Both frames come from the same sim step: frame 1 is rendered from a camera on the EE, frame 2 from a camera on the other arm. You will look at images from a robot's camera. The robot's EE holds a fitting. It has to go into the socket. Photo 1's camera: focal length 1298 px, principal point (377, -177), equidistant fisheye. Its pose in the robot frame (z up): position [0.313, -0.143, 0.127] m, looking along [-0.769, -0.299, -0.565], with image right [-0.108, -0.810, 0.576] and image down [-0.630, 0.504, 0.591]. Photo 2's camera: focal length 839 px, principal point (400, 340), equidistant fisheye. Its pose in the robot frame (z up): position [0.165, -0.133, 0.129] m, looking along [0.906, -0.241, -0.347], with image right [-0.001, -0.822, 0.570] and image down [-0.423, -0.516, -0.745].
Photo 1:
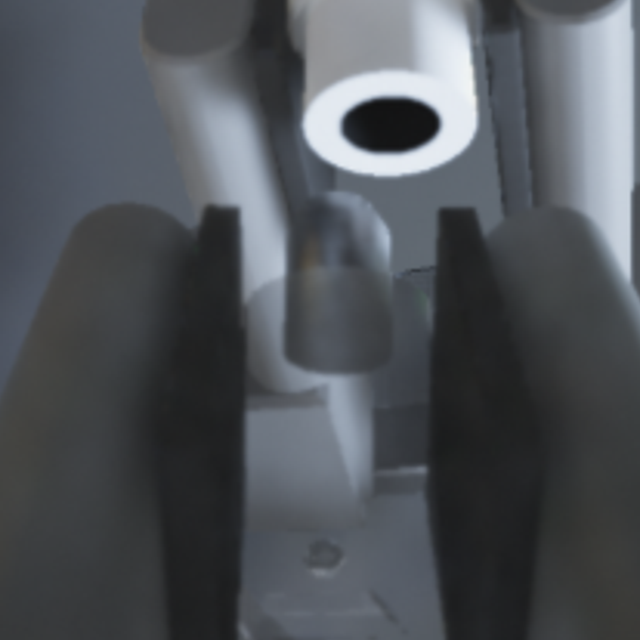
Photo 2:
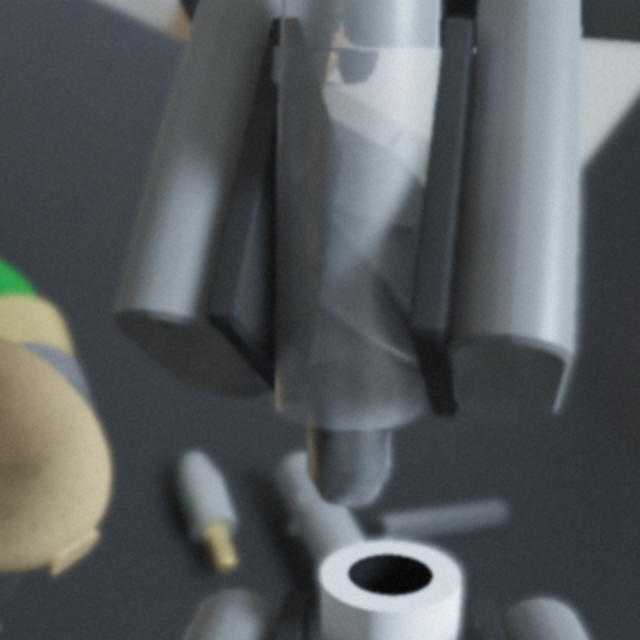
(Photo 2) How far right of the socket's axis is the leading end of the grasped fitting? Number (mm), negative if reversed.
-4.1
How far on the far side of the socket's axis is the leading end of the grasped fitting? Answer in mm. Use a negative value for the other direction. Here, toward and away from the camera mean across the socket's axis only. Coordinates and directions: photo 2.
+0.7
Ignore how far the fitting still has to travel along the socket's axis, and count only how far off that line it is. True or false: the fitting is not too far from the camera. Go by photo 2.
False
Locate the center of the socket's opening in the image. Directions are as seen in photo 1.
(390, 126)
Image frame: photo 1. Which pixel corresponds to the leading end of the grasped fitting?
(336, 210)
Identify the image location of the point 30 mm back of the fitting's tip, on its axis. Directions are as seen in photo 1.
(341, 614)
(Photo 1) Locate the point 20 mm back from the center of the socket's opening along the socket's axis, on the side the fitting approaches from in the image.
(401, 361)
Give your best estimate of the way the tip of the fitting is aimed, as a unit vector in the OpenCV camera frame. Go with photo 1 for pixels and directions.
[-0.03, -0.64, 0.77]
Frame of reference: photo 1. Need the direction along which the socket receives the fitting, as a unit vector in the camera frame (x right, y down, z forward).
[-0.03, -0.64, 0.77]
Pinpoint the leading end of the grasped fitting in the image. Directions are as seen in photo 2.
(347, 494)
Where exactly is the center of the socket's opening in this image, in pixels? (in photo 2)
(390, 574)
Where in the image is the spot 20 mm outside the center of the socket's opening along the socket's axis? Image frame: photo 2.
(398, 366)
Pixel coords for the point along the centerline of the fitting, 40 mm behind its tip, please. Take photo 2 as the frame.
(359, 29)
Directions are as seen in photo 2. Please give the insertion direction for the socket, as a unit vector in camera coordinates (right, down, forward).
[-0.04, 0.97, 0.25]
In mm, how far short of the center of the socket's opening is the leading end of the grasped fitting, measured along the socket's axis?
7.7 mm
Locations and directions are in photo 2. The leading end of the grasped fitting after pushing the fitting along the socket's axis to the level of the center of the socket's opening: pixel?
(346, 569)
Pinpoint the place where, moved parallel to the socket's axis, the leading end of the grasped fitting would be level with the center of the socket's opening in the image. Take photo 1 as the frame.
(335, 126)
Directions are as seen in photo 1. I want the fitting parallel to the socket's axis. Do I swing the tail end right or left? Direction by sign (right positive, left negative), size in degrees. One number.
+0.1
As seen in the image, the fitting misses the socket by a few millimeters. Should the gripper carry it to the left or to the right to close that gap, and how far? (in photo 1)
To the right, 4.1 mm
